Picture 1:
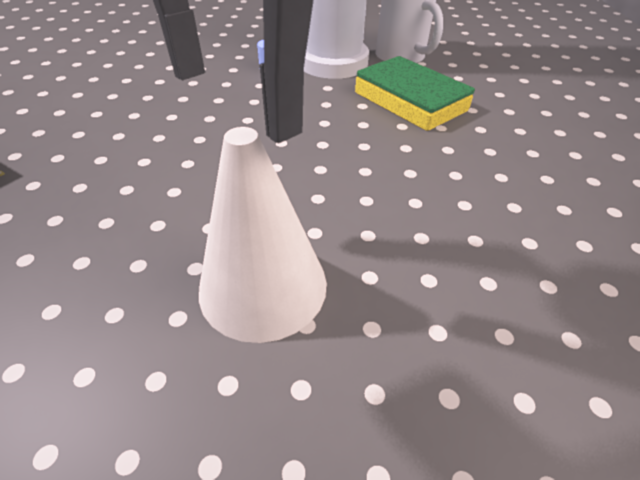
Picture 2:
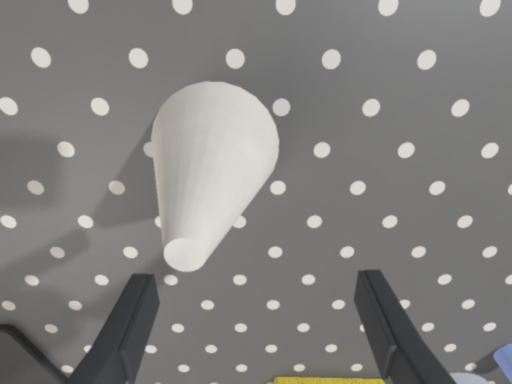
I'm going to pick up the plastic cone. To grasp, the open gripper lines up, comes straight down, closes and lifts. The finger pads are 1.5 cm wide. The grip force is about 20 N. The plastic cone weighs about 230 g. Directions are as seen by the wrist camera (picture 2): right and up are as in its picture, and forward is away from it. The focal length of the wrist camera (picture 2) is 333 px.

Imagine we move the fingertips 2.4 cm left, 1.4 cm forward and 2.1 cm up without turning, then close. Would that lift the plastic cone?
Yes.

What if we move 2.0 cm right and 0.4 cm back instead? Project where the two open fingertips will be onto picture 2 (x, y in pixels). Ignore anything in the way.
[209, 292] and [414, 288]

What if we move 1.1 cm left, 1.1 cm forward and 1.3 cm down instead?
[138, 313] and [320, 310]
